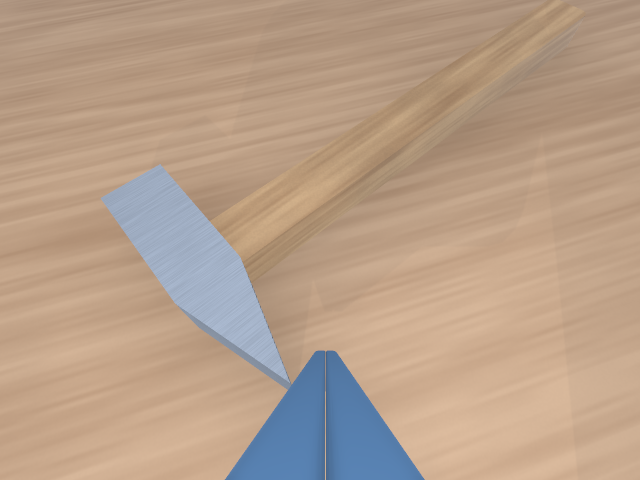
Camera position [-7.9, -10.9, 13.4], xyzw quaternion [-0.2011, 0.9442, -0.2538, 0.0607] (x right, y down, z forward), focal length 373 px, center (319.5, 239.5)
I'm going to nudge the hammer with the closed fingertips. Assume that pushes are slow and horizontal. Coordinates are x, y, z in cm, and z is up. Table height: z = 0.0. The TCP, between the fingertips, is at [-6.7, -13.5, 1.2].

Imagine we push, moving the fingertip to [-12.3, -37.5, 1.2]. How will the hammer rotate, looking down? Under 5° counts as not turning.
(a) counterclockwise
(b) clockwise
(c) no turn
c

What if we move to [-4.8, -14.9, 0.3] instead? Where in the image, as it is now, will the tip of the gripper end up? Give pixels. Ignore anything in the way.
[291, 305]

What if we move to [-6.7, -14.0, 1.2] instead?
[332, 341]
